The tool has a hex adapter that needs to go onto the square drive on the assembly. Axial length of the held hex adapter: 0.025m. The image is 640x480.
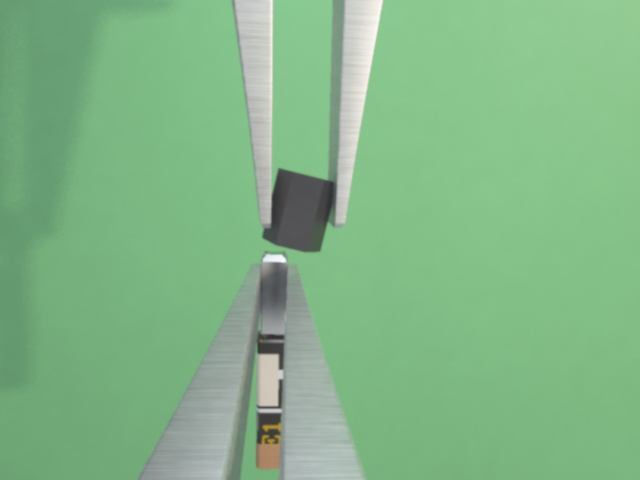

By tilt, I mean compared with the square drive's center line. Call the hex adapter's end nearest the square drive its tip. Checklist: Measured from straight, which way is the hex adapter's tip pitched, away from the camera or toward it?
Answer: The tip is pitched 4° toward the camera.
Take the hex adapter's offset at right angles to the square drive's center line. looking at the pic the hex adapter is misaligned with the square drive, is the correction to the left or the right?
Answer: to the left
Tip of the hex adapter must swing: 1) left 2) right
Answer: 2
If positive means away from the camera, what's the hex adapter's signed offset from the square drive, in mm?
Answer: -9.7 mm
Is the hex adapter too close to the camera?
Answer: Yes.
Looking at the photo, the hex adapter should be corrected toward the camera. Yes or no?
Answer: No
